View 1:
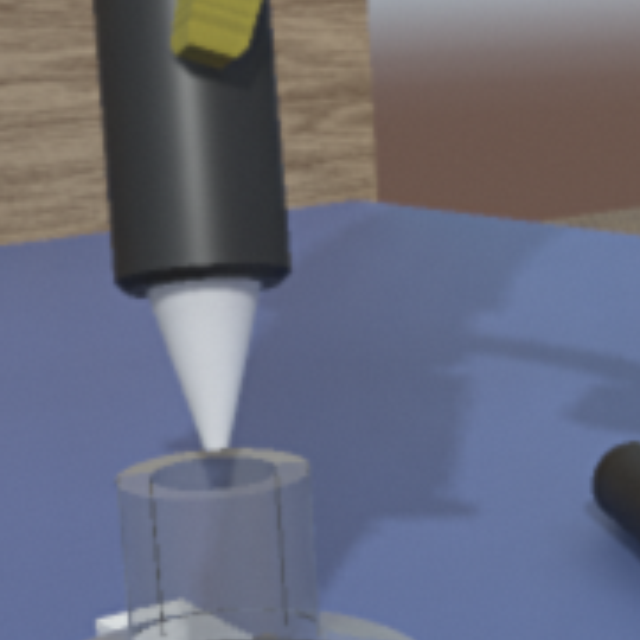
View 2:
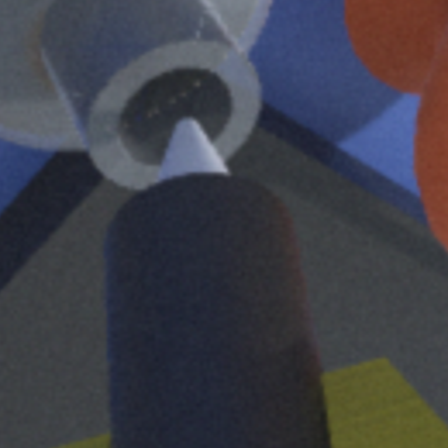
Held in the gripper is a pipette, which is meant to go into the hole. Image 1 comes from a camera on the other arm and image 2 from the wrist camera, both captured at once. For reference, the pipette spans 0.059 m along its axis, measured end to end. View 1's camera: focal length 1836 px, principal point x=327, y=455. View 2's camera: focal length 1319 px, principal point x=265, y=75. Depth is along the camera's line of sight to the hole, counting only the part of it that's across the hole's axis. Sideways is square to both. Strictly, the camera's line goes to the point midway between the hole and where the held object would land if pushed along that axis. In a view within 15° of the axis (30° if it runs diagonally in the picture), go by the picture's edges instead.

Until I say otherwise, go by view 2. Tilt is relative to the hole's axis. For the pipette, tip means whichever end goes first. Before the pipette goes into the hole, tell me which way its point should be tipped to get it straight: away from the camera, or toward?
Toward
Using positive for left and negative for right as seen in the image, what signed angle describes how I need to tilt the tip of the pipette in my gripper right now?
15°
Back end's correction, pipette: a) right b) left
a
